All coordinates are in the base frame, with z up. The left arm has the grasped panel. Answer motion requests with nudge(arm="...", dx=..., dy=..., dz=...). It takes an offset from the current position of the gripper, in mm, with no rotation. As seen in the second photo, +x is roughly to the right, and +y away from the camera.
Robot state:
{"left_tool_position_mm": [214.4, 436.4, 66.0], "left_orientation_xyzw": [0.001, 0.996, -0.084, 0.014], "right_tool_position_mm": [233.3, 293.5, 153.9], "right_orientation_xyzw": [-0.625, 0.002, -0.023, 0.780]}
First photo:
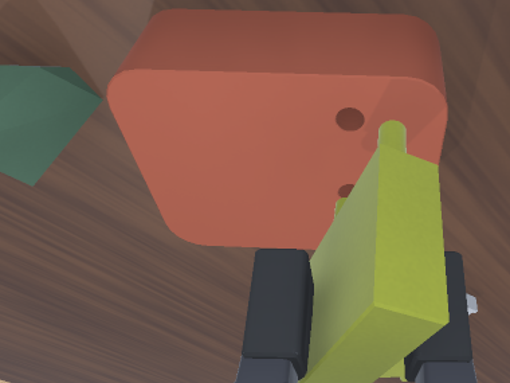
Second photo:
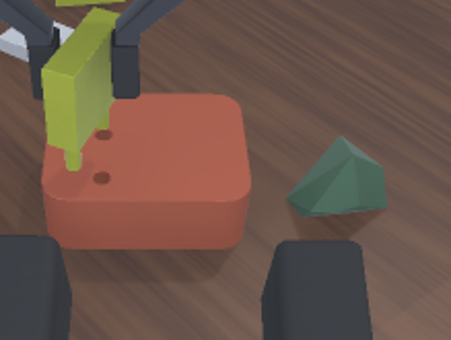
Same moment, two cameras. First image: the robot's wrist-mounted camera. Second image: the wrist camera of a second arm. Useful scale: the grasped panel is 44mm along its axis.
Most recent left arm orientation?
[0.001, 0.996, -0.084, 0.014]
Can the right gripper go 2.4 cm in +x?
nudge(arm="right", dx=24.0, dy=0.0, dz=0.0)
